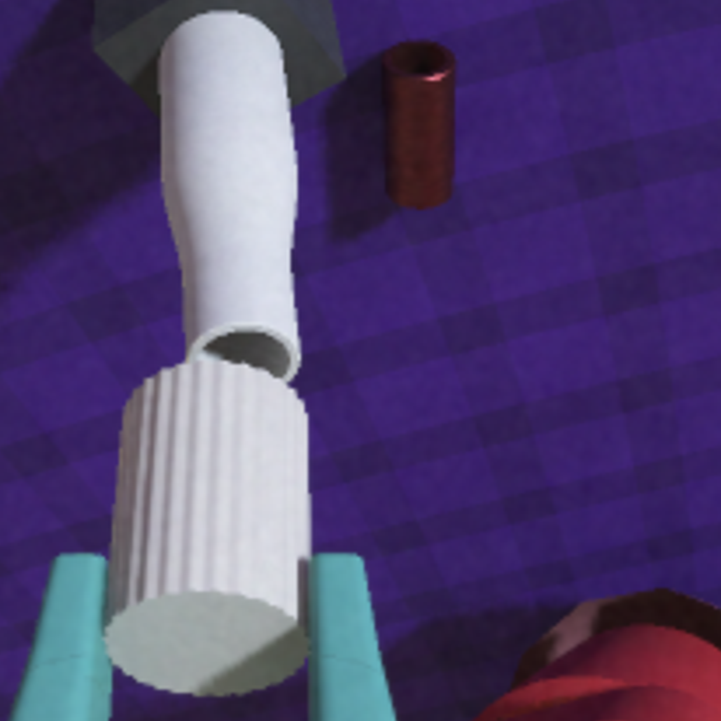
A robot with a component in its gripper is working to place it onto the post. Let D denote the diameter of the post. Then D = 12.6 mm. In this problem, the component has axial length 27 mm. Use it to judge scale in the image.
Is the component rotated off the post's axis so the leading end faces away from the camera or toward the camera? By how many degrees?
0°
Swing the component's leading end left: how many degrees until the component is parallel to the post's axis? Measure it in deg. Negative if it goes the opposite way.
4
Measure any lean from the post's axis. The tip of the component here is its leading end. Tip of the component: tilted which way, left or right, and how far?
4° to the right
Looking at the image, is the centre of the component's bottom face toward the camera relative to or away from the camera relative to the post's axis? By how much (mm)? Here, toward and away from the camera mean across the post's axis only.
3.0 mm toward
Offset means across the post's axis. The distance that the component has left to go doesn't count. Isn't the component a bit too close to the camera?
Yes
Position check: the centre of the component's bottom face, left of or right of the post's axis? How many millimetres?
3.3 mm left
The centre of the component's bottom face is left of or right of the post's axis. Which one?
Left
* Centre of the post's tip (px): (243, 363)
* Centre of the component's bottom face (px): (215, 422)
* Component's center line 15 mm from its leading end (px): (210, 542)
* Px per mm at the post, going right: 9.2
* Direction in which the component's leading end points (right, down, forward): [0.00, -0.87, 0.50]
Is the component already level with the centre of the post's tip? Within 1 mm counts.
No
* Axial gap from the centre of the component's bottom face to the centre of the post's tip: 10.9 mm
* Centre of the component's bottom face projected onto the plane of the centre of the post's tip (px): (211, 346)
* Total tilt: 4°
